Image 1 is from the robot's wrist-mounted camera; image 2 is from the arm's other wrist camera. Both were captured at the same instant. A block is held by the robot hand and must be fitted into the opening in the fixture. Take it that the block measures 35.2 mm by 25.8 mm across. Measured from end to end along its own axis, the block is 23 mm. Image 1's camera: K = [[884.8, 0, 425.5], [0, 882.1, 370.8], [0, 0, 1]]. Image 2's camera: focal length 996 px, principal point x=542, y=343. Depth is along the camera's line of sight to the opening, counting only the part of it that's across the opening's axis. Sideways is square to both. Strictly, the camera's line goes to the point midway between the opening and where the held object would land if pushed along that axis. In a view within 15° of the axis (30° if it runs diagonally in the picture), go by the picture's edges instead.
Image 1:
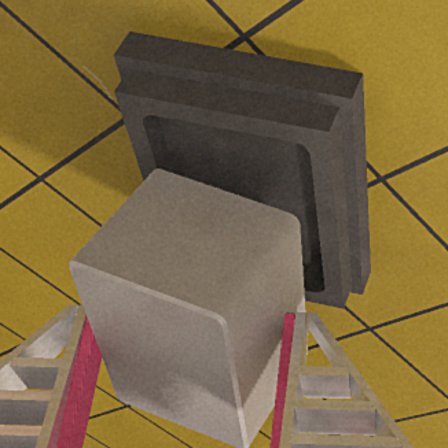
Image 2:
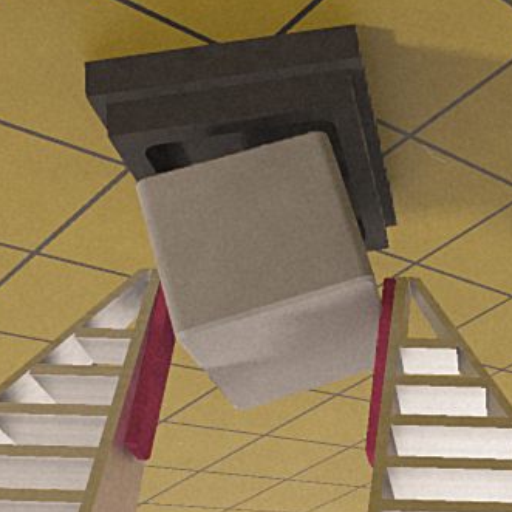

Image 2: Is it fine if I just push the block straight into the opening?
Not yet. Swing the block's rear end 9° to the left and 3° toward the viewer, pivoting on its leading end. Shift the block 2 mm to the right and 7 mm away from the viewer. Then slide it straight in.

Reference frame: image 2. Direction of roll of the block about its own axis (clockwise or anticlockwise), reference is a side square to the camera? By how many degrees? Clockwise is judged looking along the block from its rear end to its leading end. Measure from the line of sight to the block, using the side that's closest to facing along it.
anticlockwise, 4°

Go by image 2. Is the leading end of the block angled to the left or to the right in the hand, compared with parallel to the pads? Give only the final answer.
left

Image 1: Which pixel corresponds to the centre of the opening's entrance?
x=241, y=212

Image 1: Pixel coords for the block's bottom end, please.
x=237, y=266

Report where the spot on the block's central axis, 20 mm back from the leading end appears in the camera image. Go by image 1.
x=174, y=350

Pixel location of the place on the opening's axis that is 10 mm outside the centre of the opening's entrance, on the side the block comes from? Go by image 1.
x=220, y=256

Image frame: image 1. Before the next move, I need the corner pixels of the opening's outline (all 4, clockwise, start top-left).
x=139, y=112, x=309, y=144, x=325, y=294, x=187, y=266

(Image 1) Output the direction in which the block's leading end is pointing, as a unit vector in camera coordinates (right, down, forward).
[0.37, -0.73, 0.57]

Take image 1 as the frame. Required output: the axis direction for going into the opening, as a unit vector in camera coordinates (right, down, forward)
[0.23, -0.81, 0.53]

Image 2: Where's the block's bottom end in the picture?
x=257, y=212

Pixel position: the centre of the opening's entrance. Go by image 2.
x=267, y=200

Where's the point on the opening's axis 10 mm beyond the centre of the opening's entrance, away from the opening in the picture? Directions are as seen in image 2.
x=273, y=255

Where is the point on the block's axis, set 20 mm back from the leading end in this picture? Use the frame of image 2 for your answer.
x=293, y=332

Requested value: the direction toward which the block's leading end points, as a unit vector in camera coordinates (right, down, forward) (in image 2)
[-0.34, -0.89, 0.29]

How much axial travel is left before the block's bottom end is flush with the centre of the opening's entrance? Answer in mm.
6 mm

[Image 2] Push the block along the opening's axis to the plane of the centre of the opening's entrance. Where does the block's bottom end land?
x=253, y=176

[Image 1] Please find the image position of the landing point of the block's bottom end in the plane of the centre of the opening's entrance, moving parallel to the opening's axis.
x=250, y=240
